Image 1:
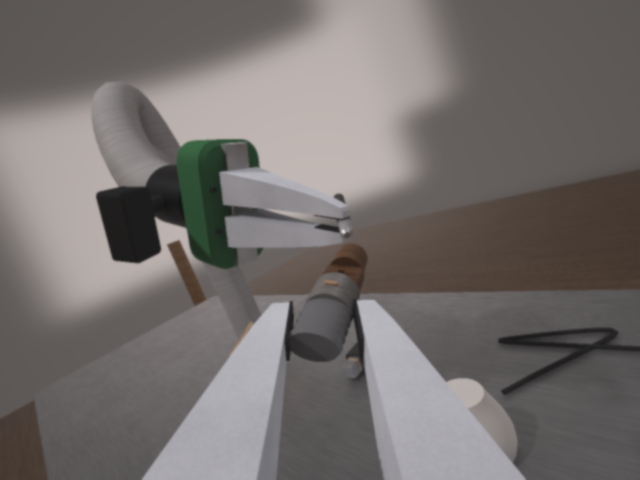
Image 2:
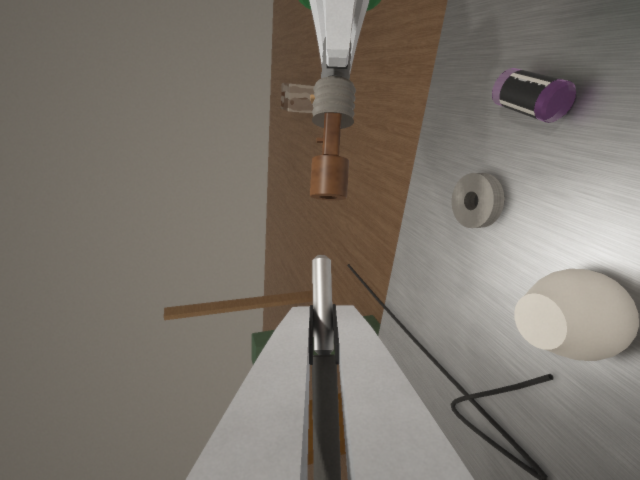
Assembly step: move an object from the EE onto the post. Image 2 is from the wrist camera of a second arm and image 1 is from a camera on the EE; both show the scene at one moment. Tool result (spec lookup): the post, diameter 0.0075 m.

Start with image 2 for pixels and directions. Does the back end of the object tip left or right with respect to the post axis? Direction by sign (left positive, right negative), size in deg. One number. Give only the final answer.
-5

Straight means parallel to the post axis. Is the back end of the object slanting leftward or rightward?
It slants rightward.

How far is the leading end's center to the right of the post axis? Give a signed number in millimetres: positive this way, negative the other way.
+4

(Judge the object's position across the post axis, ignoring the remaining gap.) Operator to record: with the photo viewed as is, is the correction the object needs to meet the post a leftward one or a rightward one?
Leftward

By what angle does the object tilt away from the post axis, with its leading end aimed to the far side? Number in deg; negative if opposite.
+15
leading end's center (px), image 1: x=351, y=257
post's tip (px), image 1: x=347, y=235
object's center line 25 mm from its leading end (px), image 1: x=341, y=282
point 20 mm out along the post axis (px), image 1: x=349, y=246
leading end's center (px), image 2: x=328, y=197
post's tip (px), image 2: x=321, y=256
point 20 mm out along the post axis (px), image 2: x=320, y=210
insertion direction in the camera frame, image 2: [0.03, 0.95, -0.30]
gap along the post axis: 26 mm
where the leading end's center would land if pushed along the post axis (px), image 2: x=330, y=256
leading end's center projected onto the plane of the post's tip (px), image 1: x=348, y=241

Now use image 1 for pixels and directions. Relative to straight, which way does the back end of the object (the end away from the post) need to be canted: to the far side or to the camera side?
Camera side

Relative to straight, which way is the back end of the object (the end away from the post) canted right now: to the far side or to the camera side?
Far side
